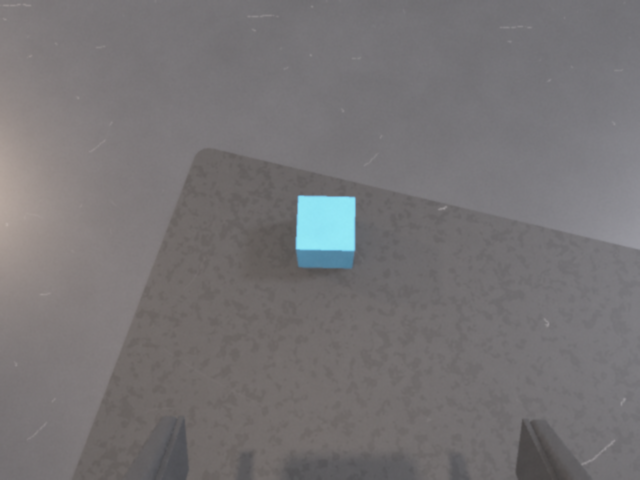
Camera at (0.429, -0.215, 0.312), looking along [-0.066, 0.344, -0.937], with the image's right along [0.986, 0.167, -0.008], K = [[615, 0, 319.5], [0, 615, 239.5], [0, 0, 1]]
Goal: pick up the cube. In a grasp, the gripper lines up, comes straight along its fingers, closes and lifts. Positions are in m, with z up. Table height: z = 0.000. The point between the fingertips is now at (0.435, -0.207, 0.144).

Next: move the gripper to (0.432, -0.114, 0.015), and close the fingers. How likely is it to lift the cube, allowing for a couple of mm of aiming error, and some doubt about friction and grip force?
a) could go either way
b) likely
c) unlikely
c

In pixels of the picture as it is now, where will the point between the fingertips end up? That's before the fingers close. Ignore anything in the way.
(363, 262)
